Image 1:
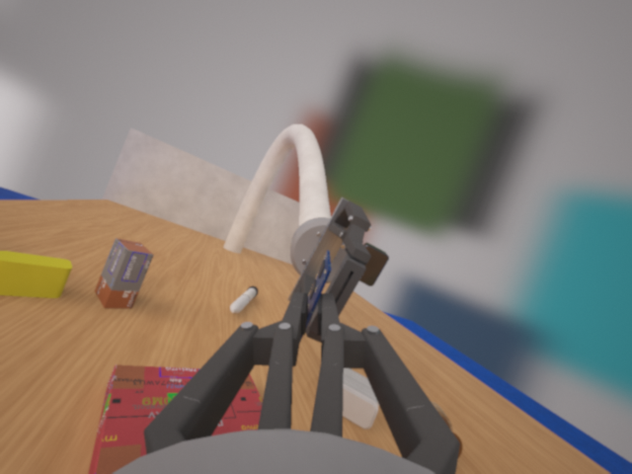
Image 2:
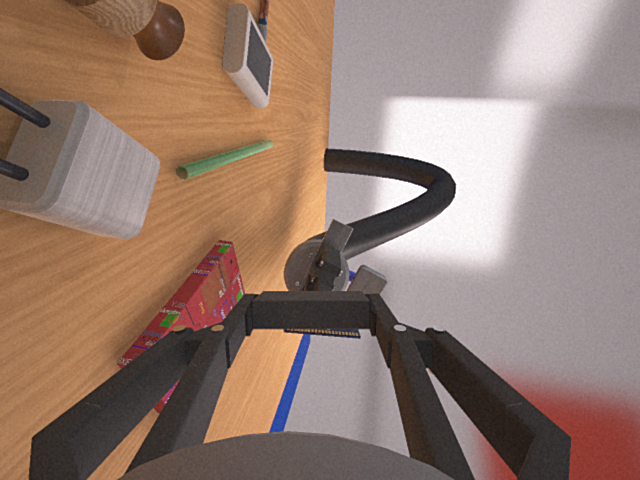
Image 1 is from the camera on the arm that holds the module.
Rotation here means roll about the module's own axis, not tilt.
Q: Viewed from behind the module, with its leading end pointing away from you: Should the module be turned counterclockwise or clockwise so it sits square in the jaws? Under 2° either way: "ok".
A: Counterclockwise
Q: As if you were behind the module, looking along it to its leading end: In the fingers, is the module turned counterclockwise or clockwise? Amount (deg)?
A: 21° clockwise
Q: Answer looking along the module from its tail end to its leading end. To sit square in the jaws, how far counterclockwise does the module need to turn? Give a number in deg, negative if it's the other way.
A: 21
